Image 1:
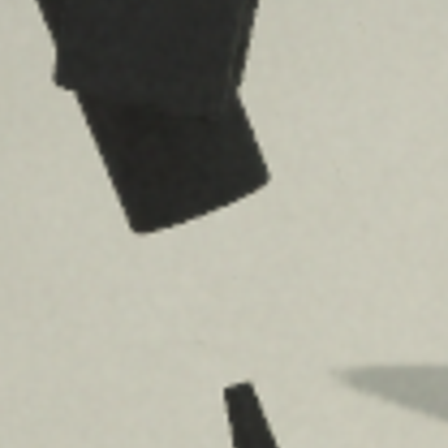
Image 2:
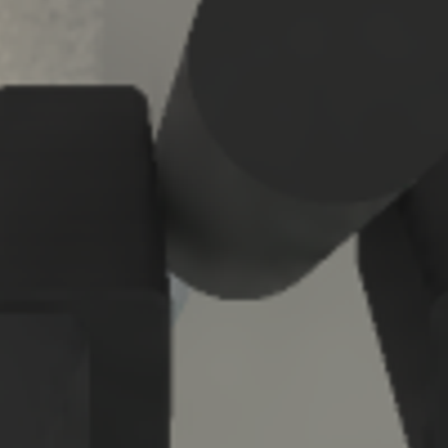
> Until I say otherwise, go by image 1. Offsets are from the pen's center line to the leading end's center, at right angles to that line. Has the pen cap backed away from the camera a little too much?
No
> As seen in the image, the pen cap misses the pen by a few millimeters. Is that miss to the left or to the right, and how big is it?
To the right, 2 mm
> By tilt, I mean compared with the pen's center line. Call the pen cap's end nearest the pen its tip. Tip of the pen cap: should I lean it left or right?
Left.
